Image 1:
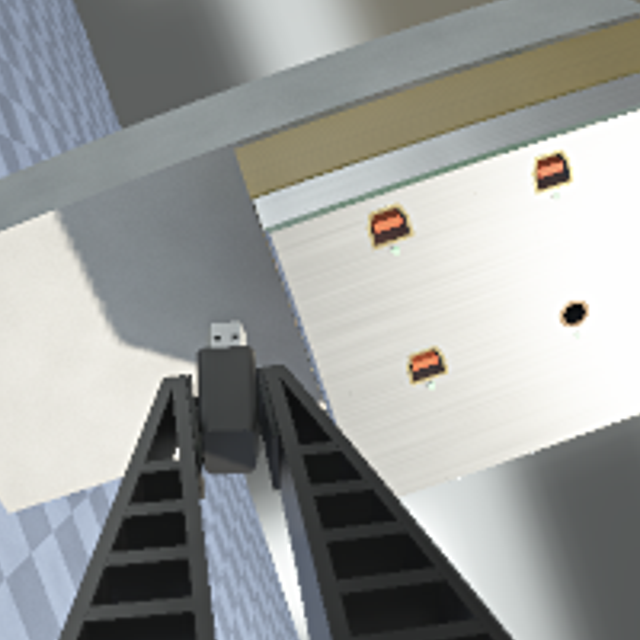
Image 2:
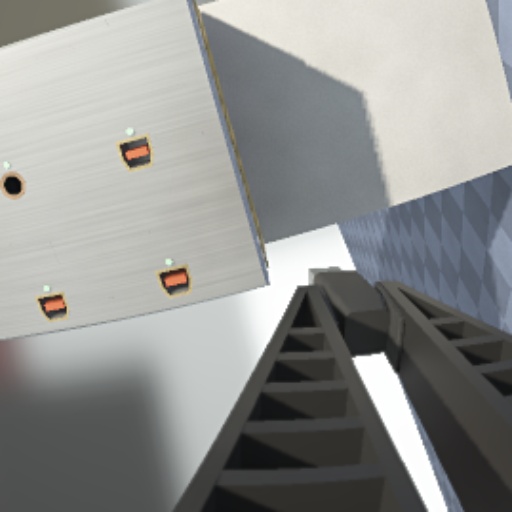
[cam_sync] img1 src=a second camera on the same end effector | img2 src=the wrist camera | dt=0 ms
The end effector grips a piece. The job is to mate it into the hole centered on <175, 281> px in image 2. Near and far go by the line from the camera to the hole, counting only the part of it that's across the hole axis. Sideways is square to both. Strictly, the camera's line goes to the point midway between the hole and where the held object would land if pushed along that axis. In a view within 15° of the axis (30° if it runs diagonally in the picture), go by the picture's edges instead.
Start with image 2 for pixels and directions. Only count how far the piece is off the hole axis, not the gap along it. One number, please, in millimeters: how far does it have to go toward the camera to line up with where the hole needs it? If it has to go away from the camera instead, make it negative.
-7.5 mm

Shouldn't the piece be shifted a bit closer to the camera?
No

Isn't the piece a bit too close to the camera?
Yes

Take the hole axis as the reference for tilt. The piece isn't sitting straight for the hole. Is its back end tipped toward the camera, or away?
Toward

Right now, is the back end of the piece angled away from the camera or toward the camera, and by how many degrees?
Toward the camera, 1.7 degrees

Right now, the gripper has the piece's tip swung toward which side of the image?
Left

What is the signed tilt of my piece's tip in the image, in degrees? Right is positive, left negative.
-5.3°

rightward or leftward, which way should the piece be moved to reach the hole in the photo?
leftward

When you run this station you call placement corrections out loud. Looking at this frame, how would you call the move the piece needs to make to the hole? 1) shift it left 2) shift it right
1

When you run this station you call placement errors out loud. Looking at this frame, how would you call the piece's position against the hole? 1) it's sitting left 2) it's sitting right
2

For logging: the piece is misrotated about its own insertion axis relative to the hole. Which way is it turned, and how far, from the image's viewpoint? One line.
clockwise 15.5 degrees
